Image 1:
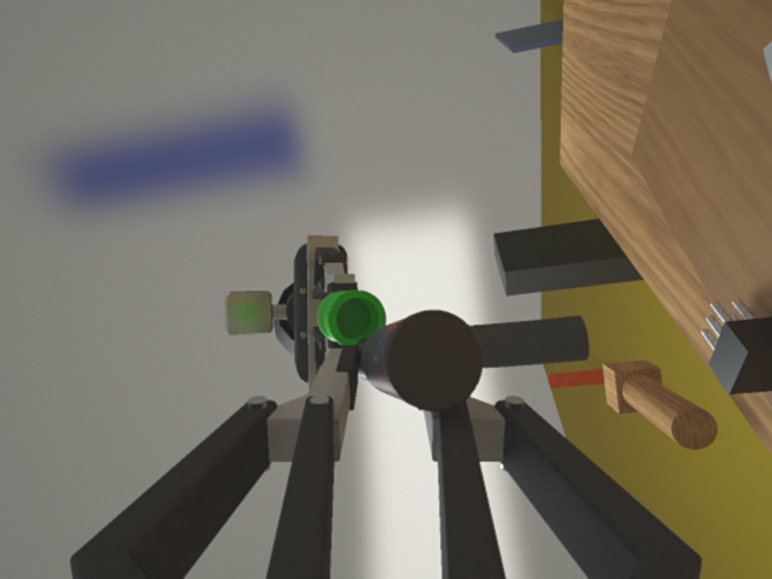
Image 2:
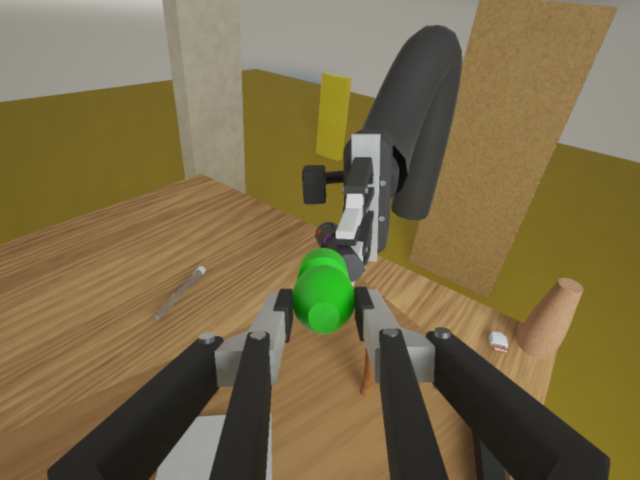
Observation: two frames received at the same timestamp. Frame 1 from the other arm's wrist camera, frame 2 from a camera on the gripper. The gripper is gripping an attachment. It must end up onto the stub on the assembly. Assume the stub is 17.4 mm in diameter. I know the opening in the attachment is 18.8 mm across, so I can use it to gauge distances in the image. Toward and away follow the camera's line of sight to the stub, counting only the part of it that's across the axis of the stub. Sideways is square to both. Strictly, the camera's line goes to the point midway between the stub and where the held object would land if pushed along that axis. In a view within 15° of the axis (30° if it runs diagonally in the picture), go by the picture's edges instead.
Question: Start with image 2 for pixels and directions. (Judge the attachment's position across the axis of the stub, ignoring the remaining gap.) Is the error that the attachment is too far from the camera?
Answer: No

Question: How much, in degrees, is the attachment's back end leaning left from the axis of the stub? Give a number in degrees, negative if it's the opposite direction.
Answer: 5

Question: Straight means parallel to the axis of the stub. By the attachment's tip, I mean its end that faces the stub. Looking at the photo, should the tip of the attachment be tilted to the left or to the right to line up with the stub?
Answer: To the left.

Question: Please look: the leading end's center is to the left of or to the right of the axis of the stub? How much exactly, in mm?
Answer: Left, 14 mm

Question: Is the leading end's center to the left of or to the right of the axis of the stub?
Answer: Left

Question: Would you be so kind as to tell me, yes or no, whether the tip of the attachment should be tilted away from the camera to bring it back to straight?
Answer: No
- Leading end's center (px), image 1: (357,319)
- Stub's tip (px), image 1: (371,358)
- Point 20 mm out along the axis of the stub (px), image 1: (364,358)
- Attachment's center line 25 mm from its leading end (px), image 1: (348,317)
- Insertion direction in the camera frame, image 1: [0.19, -0.15, -0.97]
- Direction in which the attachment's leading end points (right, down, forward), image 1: [0.23, -0.03, -0.97]
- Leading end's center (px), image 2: (322,270)
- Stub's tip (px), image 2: (349,268)
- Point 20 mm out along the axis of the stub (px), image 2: (356,280)
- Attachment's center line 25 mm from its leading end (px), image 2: (323,285)
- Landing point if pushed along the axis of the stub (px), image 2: (320,264)
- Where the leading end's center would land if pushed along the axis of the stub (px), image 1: (361,317)
